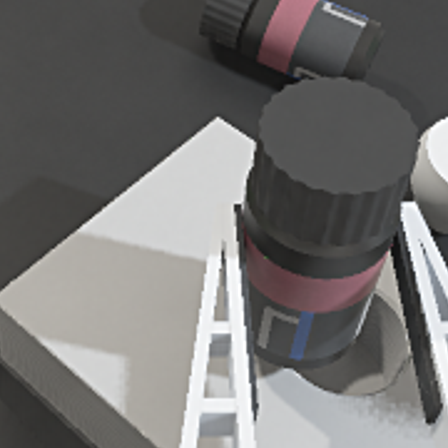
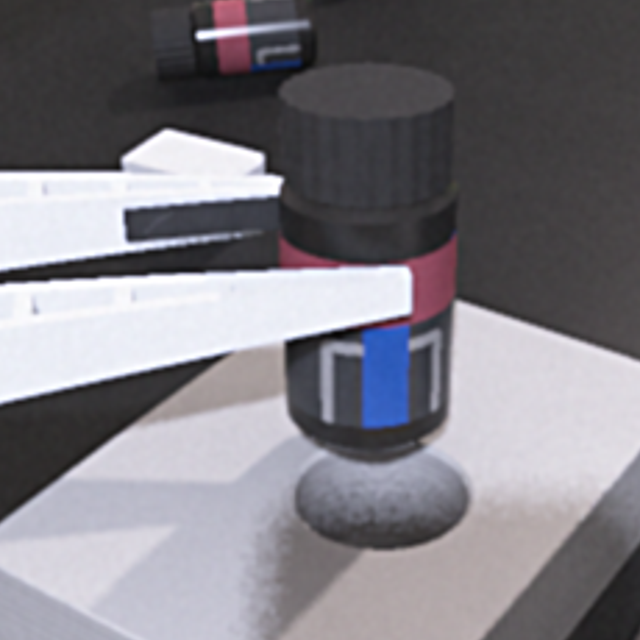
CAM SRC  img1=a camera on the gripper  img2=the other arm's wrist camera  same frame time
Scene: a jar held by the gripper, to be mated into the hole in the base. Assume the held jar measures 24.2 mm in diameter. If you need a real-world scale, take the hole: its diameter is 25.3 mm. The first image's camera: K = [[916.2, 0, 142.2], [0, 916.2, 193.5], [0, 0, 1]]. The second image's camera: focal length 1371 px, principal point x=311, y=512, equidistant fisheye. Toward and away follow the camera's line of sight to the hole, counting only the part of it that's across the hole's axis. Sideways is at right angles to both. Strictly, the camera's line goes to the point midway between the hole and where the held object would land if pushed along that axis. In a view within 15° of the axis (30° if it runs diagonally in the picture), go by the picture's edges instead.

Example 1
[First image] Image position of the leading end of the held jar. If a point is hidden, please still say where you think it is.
x=293, y=316
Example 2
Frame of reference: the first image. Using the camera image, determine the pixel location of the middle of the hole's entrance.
x=342, y=333
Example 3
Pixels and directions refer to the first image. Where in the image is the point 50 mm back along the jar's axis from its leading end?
x=338, y=134
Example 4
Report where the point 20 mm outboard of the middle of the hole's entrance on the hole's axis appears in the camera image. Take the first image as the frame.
x=366, y=275
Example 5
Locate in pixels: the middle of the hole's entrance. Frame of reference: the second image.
x=381, y=490
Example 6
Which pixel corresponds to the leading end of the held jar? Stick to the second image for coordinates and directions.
x=368, y=415
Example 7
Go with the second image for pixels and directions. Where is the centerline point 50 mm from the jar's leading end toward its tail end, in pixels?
x=367, y=92
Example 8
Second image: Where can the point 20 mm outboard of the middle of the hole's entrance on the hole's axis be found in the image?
x=383, y=374
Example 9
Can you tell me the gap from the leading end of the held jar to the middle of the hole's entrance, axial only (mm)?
6.0 mm
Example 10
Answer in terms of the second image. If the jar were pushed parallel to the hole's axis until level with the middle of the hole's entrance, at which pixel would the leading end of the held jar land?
x=367, y=448
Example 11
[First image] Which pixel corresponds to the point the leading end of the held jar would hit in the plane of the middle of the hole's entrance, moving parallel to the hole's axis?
x=288, y=333
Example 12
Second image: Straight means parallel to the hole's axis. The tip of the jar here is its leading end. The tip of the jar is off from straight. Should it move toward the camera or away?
away
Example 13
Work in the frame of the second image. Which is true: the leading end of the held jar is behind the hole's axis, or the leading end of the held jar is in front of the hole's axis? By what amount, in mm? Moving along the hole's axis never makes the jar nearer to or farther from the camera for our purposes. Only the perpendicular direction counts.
Behind, 10.3 mm
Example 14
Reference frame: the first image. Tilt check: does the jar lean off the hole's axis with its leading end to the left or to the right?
Right
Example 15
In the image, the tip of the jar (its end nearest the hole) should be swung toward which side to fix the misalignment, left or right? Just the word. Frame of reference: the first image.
left
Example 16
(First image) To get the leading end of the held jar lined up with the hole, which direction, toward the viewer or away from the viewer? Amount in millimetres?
Away, 4.4 mm
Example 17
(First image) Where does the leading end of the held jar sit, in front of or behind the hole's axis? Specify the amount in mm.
In front, 4.4 mm
